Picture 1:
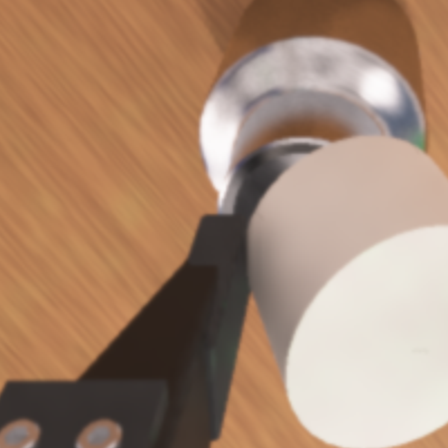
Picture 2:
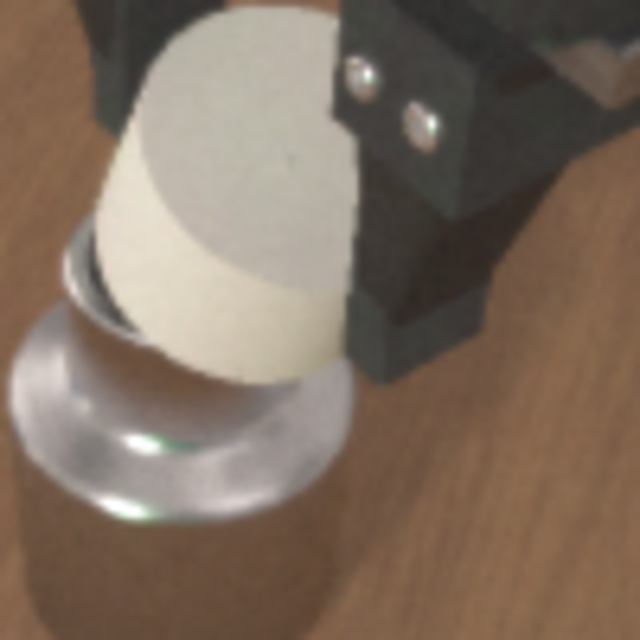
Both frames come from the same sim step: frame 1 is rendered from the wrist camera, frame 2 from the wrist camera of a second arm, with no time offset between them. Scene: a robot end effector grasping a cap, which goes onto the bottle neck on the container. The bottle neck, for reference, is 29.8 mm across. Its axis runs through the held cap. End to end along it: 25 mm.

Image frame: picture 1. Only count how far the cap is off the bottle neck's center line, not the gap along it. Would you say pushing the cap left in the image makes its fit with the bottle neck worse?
No
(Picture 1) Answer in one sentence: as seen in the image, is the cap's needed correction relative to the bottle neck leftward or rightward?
Its needed correction is leftward.
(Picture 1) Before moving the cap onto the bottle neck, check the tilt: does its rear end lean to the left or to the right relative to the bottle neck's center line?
Right
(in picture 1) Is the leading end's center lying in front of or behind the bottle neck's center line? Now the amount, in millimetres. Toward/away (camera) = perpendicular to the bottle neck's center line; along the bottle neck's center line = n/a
In front, 3 mm
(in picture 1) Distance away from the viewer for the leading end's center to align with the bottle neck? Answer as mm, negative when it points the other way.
3
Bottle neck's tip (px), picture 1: (303, 215)
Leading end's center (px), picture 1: (350, 232)
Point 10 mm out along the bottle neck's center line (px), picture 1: (297, 253)
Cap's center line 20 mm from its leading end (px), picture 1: (398, 316)
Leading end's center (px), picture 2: (242, 245)
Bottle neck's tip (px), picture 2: (184, 257)
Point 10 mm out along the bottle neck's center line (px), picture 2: (185, 198)
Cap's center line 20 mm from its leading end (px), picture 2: (288, 163)
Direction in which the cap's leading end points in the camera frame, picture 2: [-0.14, 0.33, 0.93]
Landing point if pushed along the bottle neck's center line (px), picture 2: (240, 290)
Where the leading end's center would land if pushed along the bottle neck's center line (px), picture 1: (351, 204)
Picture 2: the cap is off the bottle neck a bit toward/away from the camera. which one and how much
toward, 5 mm
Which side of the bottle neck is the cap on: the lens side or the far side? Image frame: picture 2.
the lens side
